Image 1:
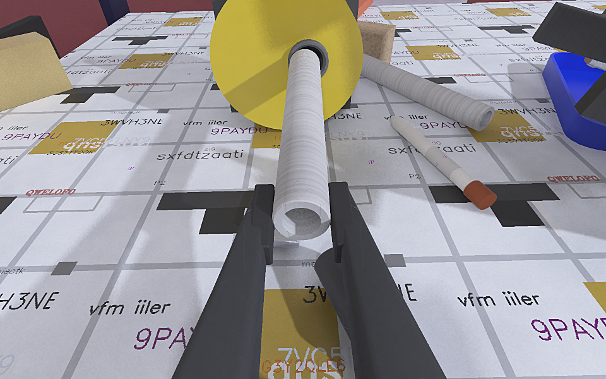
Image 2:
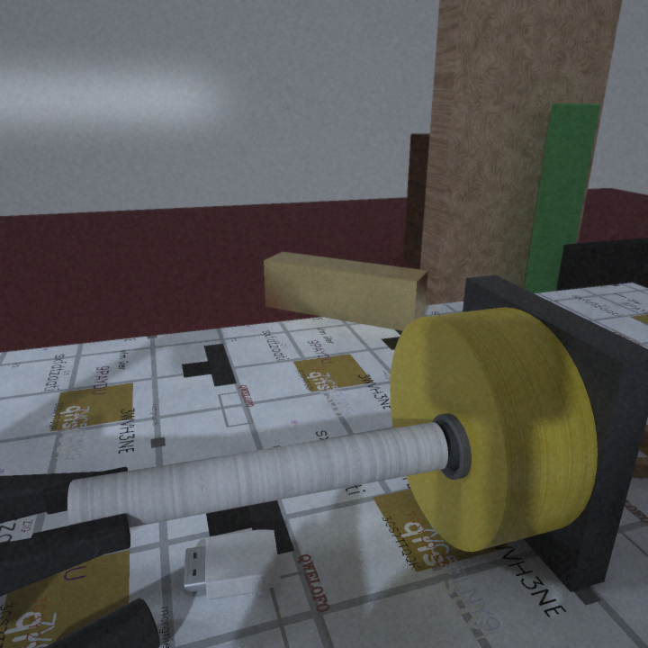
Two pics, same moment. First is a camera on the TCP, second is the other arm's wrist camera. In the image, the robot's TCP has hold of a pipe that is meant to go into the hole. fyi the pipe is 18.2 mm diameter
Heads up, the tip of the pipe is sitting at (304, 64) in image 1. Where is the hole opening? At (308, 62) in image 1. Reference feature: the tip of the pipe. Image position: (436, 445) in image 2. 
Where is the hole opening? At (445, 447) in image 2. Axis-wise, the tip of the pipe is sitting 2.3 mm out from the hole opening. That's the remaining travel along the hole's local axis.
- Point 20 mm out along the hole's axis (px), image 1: (309, 75)
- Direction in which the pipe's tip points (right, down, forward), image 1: [0.02, -0.66, 0.75]
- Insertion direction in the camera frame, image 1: [-0.02, -0.66, 0.76]
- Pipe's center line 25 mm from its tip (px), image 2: (376, 455)
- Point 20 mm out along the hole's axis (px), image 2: (398, 456)
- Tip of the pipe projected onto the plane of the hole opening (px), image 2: (442, 444)
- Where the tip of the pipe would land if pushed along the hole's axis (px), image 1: (304, 63)

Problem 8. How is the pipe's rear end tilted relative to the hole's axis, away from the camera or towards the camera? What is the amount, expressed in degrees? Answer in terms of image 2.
2 deg away

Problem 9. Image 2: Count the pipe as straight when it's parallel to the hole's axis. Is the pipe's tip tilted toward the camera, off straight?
Yes.

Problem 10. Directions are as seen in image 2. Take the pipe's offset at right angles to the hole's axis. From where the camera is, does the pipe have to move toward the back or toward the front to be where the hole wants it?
front

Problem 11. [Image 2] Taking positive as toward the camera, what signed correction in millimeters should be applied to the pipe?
+2 mm

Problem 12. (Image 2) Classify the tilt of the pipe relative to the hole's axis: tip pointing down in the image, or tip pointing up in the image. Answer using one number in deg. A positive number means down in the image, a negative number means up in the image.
1
